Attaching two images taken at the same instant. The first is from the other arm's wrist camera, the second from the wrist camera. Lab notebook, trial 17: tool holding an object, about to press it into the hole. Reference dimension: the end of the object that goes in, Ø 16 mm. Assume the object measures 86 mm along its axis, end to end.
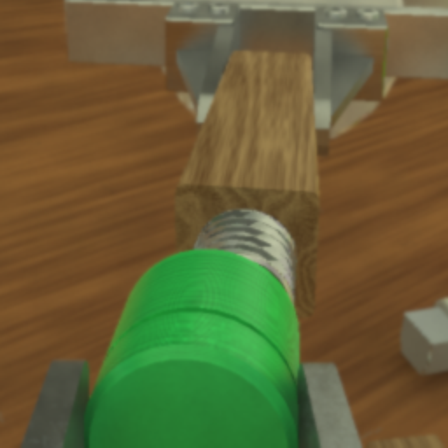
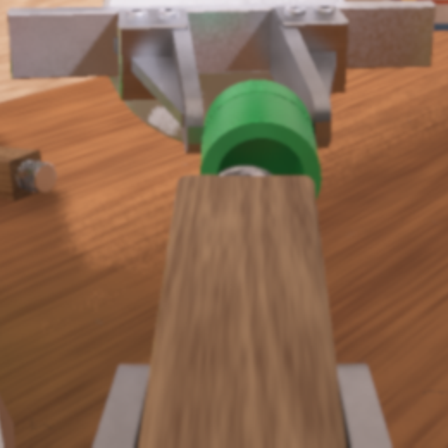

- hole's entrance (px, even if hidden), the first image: (210, 331)
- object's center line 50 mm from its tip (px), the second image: (243, 362)
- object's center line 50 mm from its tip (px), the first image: (260, 155)
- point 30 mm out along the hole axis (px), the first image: (228, 236)
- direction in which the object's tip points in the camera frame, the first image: [-0.11, 0.28, -0.95]
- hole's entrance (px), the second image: (260, 178)
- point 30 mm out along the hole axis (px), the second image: (266, 264)

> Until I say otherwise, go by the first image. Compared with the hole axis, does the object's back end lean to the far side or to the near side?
near side
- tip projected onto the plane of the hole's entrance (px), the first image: (232, 339)

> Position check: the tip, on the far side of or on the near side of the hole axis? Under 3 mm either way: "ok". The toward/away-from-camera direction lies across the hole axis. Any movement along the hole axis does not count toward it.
ok

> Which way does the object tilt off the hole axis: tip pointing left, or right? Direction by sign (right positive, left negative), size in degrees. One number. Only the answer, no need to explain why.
0
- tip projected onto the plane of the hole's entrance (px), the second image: (244, 183)
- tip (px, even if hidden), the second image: (245, 206)
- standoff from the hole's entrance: 9 mm
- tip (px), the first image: (237, 304)
